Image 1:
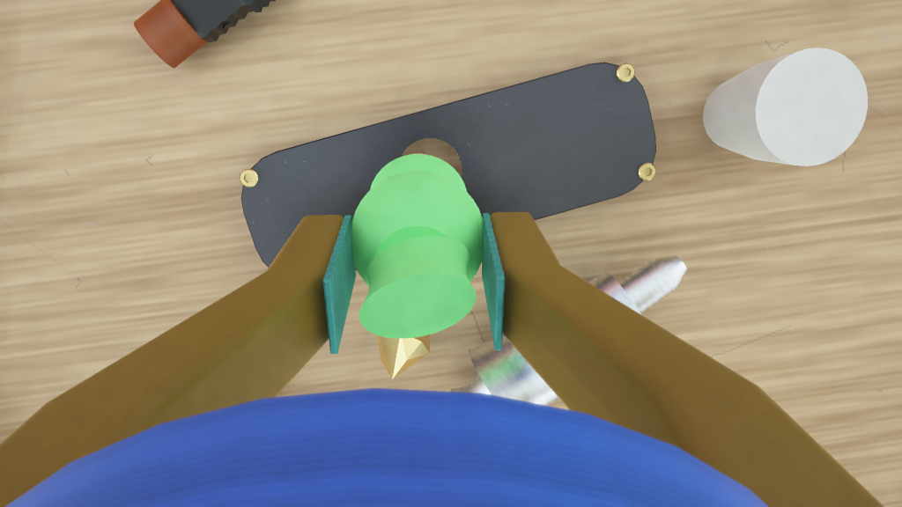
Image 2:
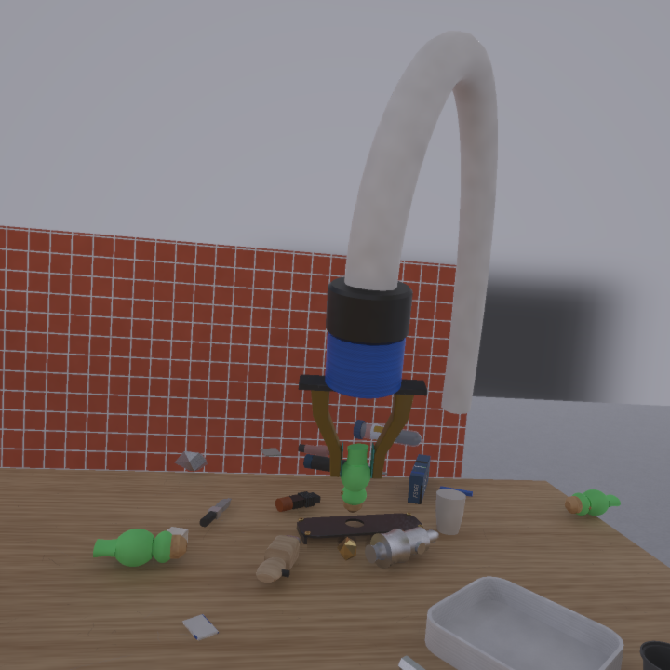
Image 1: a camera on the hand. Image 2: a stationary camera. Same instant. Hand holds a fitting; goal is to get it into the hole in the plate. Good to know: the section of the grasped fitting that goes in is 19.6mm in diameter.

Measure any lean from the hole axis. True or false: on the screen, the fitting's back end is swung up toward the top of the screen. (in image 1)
False
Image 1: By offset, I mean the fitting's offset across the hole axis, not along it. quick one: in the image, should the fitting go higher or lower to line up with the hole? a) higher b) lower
a
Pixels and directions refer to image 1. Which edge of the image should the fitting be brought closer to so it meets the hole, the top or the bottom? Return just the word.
top
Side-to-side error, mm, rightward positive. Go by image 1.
-4 mm
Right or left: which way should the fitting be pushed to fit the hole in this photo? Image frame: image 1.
It should be pushed to the right.
